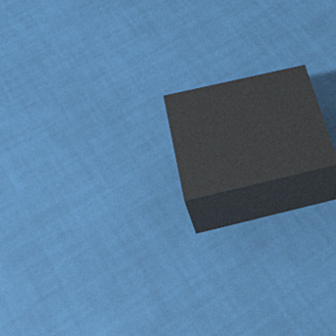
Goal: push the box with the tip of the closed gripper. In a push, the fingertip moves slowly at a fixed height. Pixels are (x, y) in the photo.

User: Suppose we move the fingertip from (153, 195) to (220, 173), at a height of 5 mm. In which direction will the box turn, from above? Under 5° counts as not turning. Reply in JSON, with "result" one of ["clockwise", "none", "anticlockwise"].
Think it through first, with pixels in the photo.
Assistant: In the photo, it goes mostly right.
The center of mass is at (251, 148). Projected to the push's height, it's at (253, 163).
The push's line passes through the center of mass.
Pushing right, through the center of mass, slides it with almost no turn.
Answer: {"result": "none"}
